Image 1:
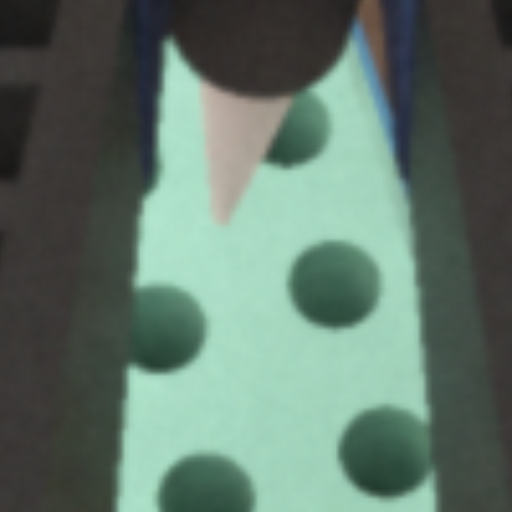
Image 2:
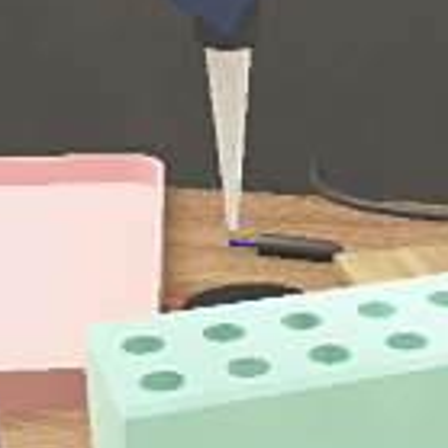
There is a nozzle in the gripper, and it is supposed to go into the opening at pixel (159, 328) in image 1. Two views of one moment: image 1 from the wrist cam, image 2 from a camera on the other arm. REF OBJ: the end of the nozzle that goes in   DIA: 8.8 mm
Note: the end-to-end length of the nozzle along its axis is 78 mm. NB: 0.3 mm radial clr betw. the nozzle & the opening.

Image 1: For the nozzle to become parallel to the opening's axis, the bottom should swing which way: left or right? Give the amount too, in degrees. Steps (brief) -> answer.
Bottom at [221, 215]
30 mm back along its center line: [247, 76]
If it were straight, that would be at [219, 77]
The difference has a component of 28.8 px right
At about 13.95 px/mm, that's 28.8 / 13.95 = 2.1 mm
Its rear end leans asin(2.1 / 30) = 4° that way, so its bottom points left
So: right, 4°
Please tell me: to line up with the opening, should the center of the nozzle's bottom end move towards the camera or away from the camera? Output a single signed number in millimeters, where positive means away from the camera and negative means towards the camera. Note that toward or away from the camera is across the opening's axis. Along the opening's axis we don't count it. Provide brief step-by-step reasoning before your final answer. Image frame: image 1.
Image 1: bottom at [221, 215], opening at [159, 328]
Image 2: bottom at [233, 229], opening at [224, 332]
Let g be the gap along the axis, d the offset away from image 1's camera, and s the offset to the right in image 1
s ≈ 6.5 mm
In image 1 it looks 9.0 mm out along the axis: 0.28 g + 0.96 d - 0.06 s = 9.0
In image 2 it looks 21.5 mm out along the axis: 0.9 g + 0.04 d - 0.43 s = 21.5
Solving: g = 26.9 mm, d = 1.9 mm
So: -1.9
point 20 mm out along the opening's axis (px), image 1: [150, 267]
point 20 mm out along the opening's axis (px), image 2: [220, 248]
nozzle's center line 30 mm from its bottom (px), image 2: [229, 89]
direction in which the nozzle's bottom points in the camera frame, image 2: [-0.02, 0.88, 0.48]
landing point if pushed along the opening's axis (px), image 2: [236, 344]
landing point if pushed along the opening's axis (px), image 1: [223, 303]
